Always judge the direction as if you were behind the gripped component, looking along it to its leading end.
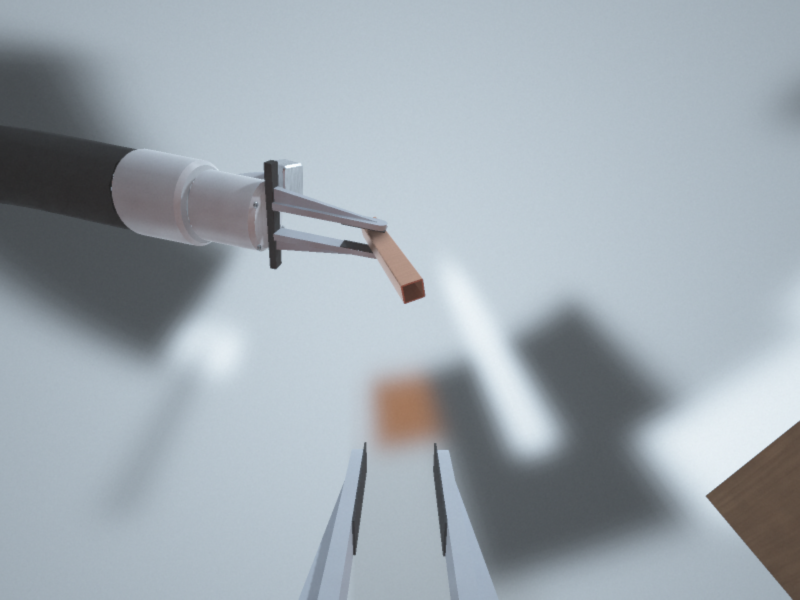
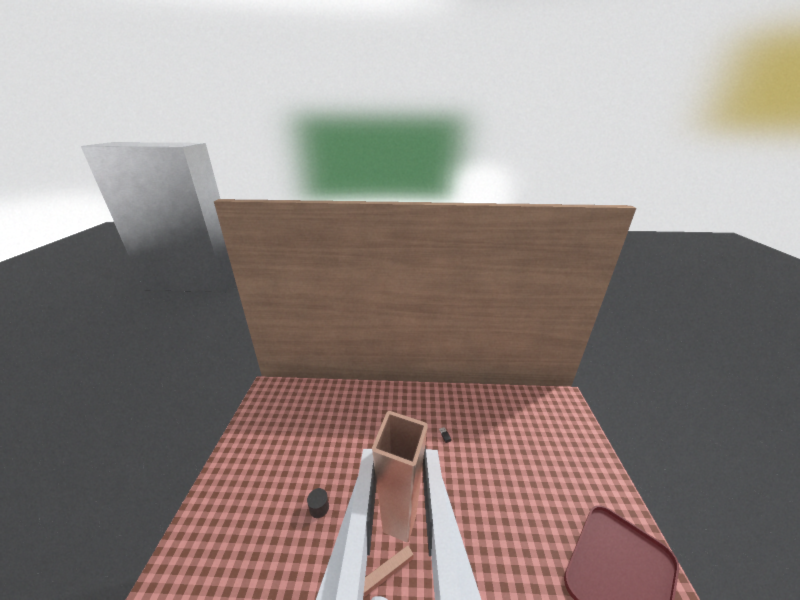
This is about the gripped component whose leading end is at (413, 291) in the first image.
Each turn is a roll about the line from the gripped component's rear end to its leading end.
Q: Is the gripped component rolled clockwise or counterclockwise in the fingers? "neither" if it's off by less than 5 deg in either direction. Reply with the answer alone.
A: clockwise

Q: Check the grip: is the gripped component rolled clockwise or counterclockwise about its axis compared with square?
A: clockwise
